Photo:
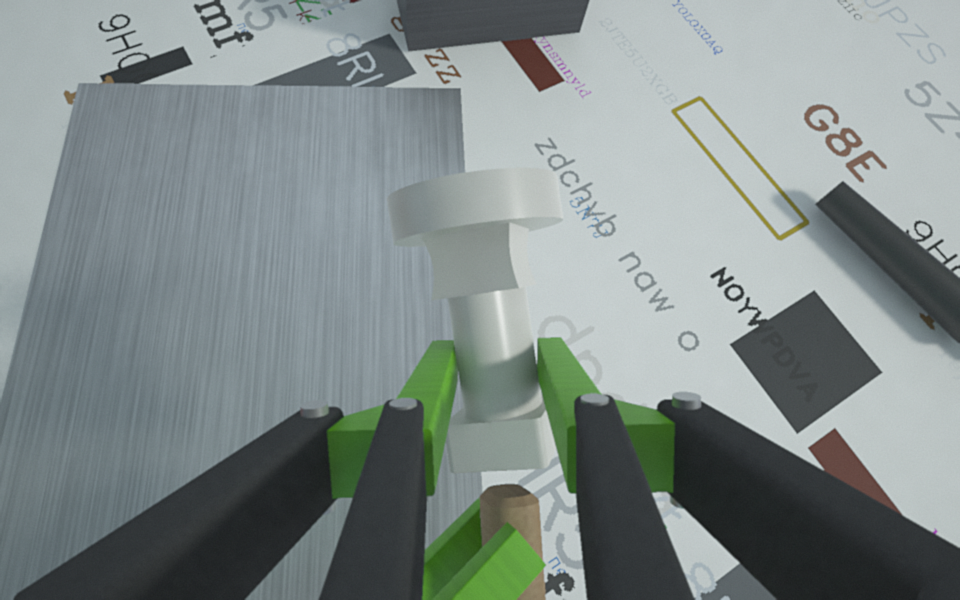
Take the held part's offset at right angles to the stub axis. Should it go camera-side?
Yes.

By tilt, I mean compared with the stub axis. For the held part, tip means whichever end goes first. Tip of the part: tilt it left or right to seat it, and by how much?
Left by 5°

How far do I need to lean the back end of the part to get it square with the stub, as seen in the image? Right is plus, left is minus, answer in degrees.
5°

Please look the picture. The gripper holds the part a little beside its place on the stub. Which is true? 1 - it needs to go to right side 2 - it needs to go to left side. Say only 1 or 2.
2

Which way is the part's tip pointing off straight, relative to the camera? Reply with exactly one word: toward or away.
away

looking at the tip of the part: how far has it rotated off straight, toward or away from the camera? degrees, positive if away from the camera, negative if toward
+7°
